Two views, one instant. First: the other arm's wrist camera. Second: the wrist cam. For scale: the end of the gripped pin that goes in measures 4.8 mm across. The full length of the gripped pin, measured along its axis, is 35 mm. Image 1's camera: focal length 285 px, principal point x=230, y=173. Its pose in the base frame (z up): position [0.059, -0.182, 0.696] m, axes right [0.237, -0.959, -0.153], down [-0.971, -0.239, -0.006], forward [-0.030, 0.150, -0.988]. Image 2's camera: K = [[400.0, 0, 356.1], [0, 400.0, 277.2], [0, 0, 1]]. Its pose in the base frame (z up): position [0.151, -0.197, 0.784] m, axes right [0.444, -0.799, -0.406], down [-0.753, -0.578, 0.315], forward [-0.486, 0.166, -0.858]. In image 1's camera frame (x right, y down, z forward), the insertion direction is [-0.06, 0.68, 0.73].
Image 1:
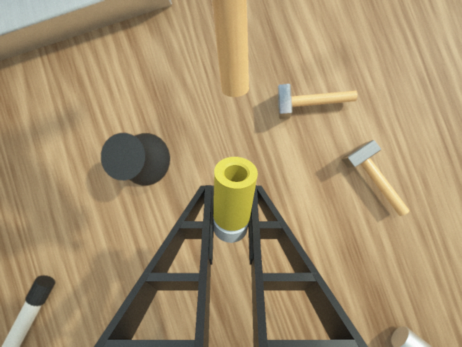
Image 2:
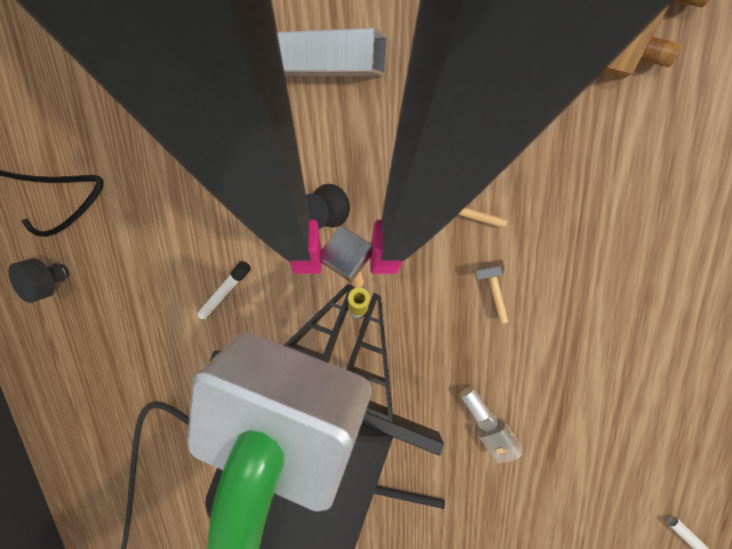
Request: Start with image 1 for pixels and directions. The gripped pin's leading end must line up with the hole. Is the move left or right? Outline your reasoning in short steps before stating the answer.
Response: Tip at x=235, y=88, hole at x=235, y=171
Gap along the axis ≈ 20.0 mm
Pushed straight in, it lands at x=229, y=168
Its miss has a component of 6.9 px left
Scale that way ≈ 4.46 px/mm
Offset = 6.9 / 4.46 = 1.5 mm
Answer: Right

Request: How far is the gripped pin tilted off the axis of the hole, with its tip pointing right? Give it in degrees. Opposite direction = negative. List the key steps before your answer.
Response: Tip at x=235, y=88
10 mm back along its center line: x=231, y=29
If it were straight, that would be at x=239, y=28
The difference has a component of 8.3 px left
At about 6.77 px/mm, that's 8.3 / 6.77 = 1.2 mm
Its tail end leans asin(1.2 / 10) = 7° that way, so its tip points right
Answer: 7

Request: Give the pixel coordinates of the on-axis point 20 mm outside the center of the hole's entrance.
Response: x=243, y=91

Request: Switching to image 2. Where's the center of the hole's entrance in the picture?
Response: x=359, y=297

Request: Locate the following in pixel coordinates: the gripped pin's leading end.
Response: x=357, y=282

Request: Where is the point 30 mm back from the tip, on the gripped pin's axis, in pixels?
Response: x=347, y=256

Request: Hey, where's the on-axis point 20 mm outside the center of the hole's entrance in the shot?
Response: x=360, y=285

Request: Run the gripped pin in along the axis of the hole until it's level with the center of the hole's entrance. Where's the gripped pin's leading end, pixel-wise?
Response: x=356, y=295
